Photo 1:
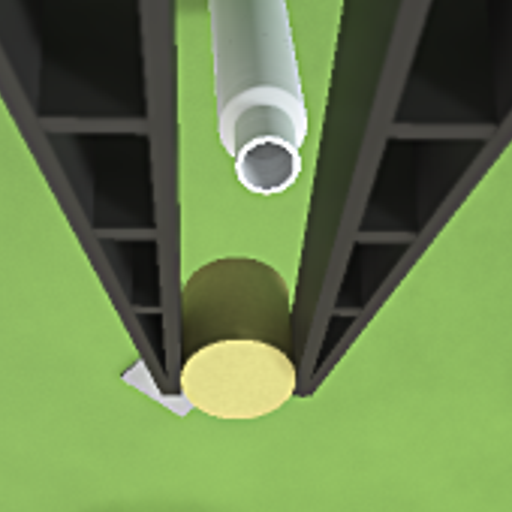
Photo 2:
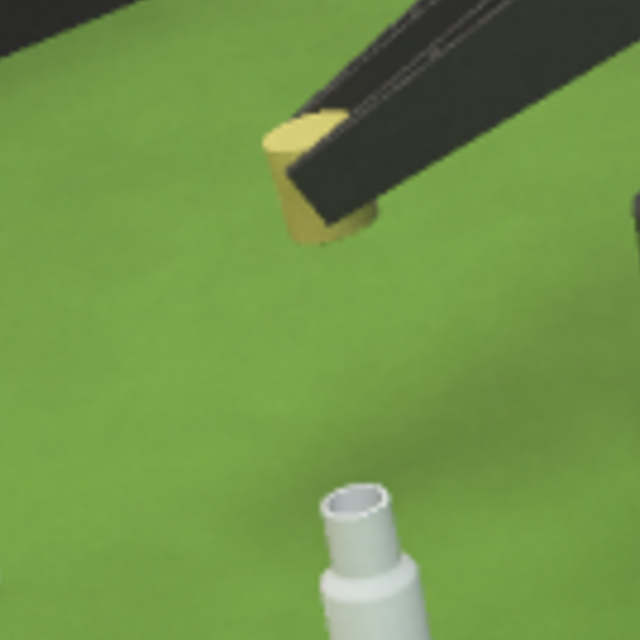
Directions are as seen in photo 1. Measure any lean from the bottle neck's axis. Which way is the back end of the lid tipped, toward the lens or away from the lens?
Away from the lens

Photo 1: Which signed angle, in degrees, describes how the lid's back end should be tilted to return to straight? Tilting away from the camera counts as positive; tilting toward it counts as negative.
-5°

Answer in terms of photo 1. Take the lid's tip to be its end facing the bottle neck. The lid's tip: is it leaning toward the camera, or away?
toward

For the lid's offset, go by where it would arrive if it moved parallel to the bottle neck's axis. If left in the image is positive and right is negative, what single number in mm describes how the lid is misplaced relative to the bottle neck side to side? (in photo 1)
+7.0 mm

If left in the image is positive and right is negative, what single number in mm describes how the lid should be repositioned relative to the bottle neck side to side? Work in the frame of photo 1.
-7.0 mm

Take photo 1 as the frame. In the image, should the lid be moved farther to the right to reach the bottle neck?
Yes

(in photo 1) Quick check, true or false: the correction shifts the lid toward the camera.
False
